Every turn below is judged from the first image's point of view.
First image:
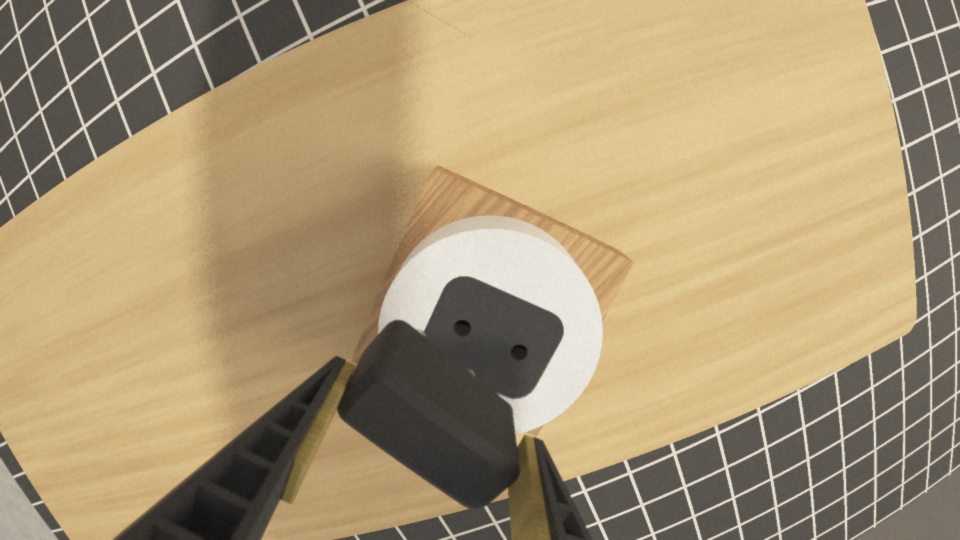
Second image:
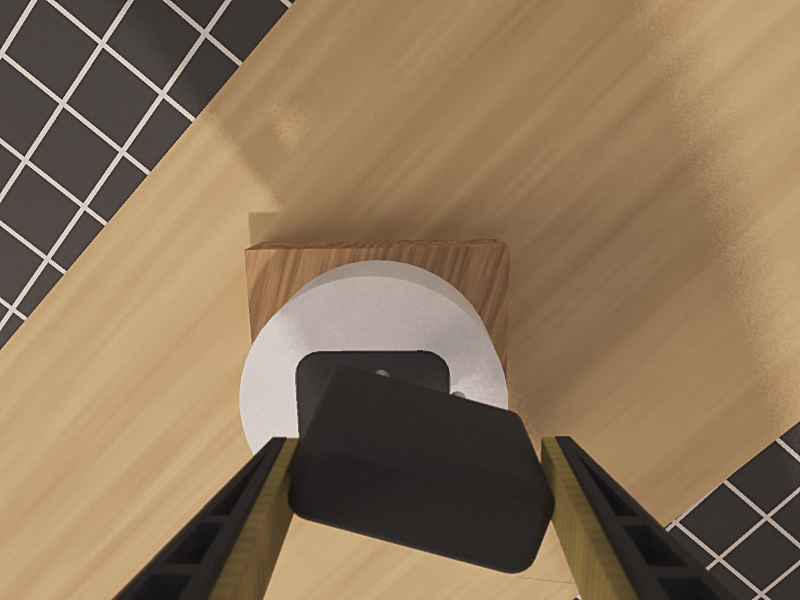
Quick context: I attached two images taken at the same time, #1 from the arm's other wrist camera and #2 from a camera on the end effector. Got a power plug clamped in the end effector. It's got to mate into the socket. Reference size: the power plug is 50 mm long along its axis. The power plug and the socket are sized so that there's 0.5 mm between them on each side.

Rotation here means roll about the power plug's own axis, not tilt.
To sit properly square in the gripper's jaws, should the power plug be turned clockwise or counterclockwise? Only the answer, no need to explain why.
counterclockwise
